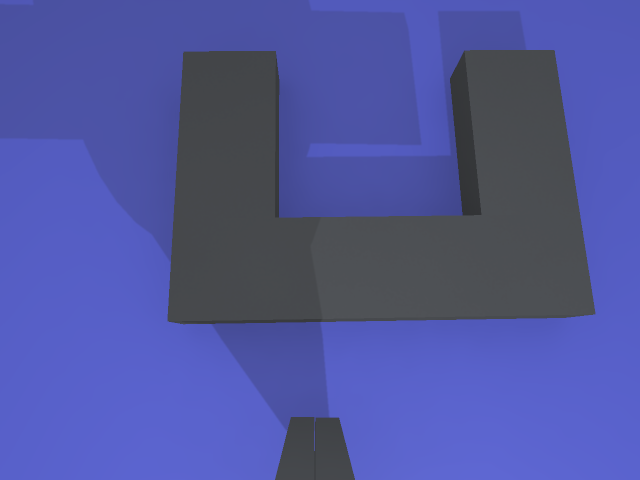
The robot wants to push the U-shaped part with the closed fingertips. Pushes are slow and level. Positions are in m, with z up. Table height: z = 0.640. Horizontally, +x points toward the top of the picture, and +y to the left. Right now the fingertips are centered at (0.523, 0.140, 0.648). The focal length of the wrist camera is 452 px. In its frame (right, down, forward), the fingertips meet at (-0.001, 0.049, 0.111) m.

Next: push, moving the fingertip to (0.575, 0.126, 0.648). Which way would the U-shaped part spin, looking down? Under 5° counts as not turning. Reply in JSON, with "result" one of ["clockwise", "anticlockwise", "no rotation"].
{"result": "no rotation"}

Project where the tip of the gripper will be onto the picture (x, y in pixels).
(367, 233)

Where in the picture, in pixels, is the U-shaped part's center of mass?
(374, 206)
